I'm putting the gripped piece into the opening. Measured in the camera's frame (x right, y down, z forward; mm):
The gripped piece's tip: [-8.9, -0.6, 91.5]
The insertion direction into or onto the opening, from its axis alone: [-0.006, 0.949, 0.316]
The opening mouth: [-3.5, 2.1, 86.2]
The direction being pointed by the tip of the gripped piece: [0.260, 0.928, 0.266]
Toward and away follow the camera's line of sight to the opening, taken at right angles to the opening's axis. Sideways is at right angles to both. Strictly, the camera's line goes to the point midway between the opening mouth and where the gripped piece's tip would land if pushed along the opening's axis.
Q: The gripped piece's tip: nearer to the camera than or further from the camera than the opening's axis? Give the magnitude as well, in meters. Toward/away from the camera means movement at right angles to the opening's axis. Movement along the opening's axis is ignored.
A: 0.0062 m further

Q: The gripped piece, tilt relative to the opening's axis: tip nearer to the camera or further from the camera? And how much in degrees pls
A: 4 deg nearer

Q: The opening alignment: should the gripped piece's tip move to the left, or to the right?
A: right

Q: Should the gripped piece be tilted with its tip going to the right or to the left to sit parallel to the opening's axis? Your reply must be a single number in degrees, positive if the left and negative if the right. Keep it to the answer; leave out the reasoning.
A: 15
